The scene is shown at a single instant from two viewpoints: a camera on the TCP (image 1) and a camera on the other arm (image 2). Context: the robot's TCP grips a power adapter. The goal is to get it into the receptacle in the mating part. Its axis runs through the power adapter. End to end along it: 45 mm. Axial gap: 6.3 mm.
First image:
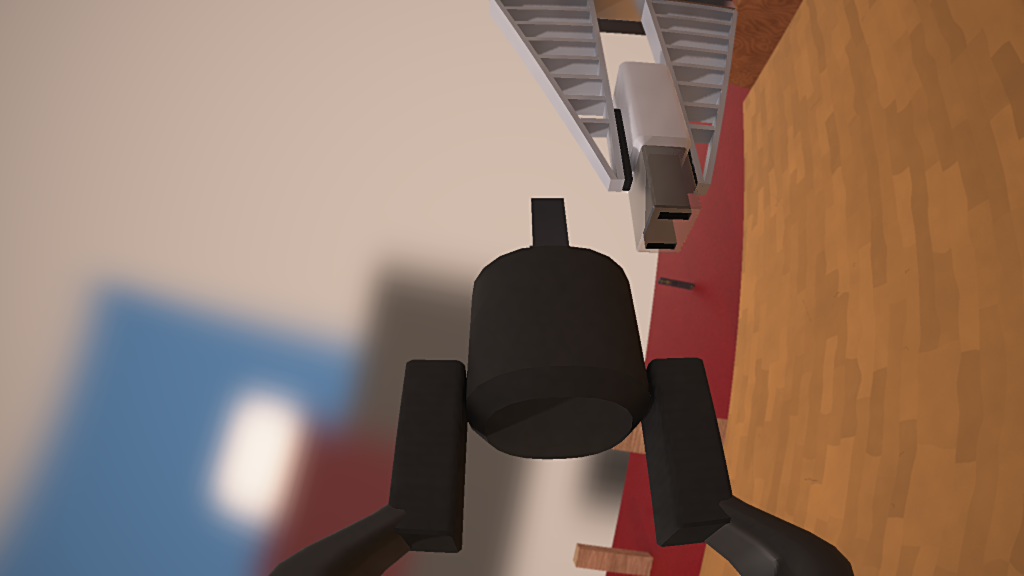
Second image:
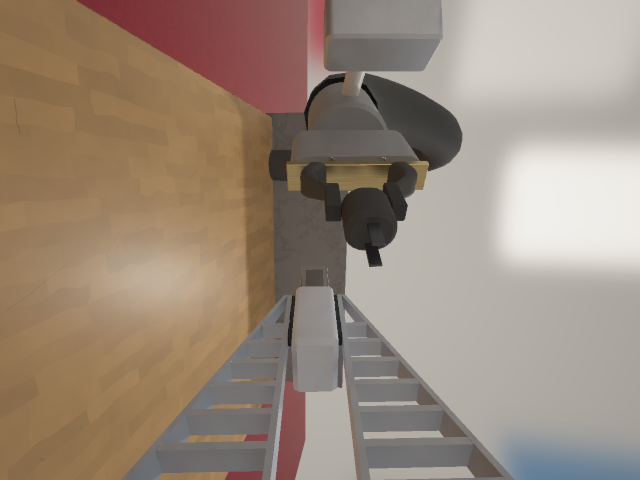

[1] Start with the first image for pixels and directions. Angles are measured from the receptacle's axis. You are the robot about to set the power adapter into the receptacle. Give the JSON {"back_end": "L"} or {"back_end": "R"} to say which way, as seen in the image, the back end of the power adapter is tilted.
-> {"back_end": "R"}
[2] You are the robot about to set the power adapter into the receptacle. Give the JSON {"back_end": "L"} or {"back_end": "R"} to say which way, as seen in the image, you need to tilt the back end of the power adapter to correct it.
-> {"back_end": "L"}
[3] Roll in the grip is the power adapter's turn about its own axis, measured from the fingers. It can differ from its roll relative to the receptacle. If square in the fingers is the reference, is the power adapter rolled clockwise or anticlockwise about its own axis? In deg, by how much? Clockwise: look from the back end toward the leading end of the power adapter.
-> 0 deg
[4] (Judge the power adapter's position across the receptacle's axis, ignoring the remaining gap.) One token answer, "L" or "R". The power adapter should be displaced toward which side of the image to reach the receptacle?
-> R
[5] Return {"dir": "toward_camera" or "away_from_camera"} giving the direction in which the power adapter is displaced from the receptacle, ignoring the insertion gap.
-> {"dir": "toward_camera"}
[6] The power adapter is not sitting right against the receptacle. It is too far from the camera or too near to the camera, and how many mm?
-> Too near to the camera, by 18 mm.
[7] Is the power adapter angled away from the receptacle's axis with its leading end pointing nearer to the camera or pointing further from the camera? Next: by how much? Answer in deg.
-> further, 14 deg
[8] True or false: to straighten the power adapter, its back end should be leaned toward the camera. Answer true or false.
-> false
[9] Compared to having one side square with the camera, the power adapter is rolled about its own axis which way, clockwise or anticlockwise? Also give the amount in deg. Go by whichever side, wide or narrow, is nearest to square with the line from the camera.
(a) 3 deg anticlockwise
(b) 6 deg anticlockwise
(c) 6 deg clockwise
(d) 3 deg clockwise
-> c
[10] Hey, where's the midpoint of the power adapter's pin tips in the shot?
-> (545, 224)
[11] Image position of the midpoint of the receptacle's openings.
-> (667, 231)
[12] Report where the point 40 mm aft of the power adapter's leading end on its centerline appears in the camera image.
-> (556, 400)
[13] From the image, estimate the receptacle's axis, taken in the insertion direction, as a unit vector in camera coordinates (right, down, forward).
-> [0.01, -0.89, 0.46]
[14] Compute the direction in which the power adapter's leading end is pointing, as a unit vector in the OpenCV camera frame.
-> [0.00, -0.75, 0.67]
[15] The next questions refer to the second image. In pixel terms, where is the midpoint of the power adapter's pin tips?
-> (377, 255)
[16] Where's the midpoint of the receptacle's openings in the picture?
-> (314, 284)
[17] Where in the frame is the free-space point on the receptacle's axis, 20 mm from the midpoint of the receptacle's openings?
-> (314, 264)
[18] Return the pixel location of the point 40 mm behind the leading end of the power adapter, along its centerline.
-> (365, 210)
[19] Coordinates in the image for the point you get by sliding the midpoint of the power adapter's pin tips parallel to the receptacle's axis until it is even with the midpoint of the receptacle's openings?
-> (380, 262)
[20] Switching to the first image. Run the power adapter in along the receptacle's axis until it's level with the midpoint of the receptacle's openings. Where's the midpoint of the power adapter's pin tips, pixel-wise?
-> (544, 199)
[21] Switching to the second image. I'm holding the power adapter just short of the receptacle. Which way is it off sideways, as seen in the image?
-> Right.
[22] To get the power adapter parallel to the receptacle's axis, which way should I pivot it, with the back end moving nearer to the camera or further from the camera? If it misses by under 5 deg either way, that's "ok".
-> further
